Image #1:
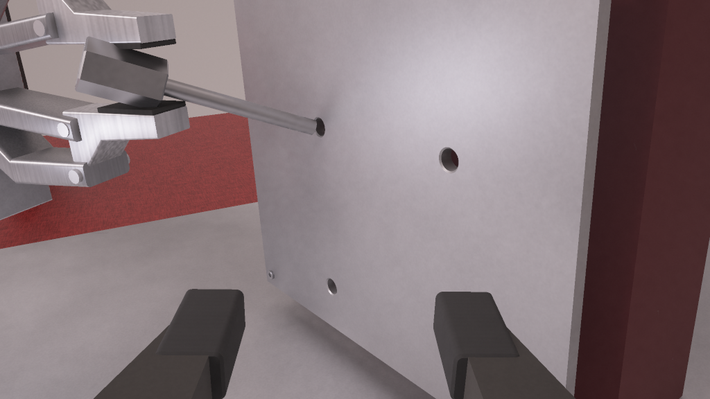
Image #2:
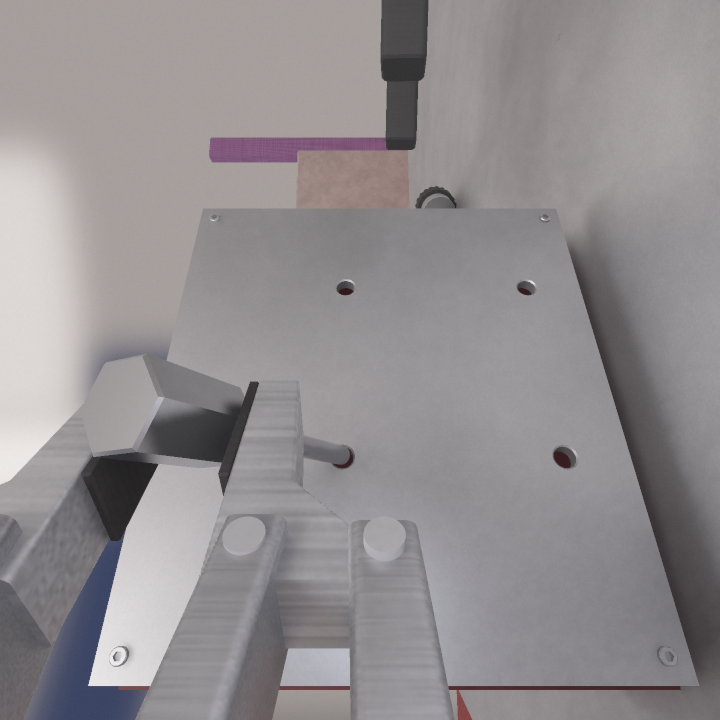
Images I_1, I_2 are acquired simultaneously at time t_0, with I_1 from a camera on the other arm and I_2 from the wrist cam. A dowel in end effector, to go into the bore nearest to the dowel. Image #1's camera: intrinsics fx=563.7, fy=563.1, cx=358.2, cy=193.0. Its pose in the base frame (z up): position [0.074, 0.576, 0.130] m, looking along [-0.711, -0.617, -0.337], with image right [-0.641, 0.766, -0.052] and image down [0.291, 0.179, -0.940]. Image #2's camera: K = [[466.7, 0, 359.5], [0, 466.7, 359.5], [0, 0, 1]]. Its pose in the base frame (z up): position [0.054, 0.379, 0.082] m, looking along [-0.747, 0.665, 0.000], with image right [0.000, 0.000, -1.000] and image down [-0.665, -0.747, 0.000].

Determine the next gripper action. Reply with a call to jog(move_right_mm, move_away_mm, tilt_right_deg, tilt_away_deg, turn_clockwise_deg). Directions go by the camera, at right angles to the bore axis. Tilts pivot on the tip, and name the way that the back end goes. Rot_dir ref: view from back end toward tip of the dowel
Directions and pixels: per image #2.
jog(0.3, 0.2, 24, 10, 0)

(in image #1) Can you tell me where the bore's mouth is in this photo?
(319, 127)

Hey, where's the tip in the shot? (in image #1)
(313, 127)

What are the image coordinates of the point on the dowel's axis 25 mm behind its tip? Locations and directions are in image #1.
(242, 108)

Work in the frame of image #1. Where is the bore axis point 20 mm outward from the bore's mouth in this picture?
(267, 138)

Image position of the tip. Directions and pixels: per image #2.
(341, 455)

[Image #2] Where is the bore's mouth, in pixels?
(342, 456)

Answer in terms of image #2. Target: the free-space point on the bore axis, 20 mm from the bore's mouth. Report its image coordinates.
(339, 429)

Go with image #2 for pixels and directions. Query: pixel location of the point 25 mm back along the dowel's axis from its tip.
(293, 444)

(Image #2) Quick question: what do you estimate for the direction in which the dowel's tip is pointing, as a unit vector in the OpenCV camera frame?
[0.39, 0.28, 0.88]

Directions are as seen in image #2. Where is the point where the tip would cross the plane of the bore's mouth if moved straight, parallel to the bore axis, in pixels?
(341, 457)

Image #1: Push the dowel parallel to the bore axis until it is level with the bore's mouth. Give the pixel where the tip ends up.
(318, 126)
